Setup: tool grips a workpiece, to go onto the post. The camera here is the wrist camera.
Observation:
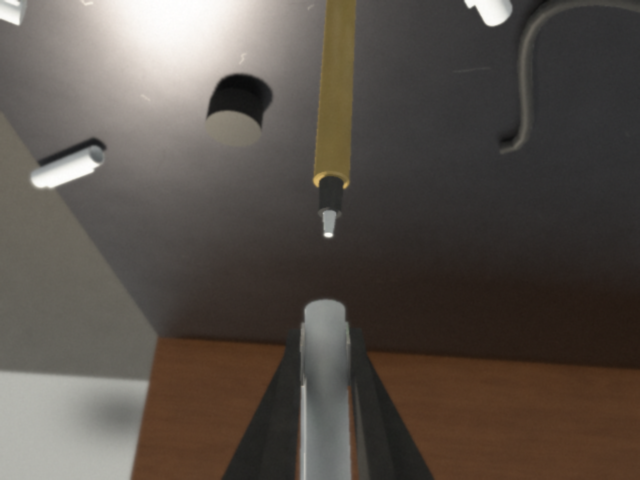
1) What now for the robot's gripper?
Tilt the workpiece's tail end 3.5° left and 6.1° to the far side, pivoting on its leading end. Shift the workpiece 2 mm to the near side. Then slide it straight on.
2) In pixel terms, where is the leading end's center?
[325, 308]
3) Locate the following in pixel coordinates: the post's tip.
[328, 234]
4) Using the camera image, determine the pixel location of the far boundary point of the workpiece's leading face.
[324, 316]
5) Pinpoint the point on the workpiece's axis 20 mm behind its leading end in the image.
[326, 381]
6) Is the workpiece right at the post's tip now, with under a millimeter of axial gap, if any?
no
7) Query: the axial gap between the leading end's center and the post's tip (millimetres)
21
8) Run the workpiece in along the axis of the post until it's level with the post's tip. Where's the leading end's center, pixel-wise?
[328, 238]
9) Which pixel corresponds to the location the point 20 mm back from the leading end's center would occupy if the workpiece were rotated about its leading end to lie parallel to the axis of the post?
[320, 384]
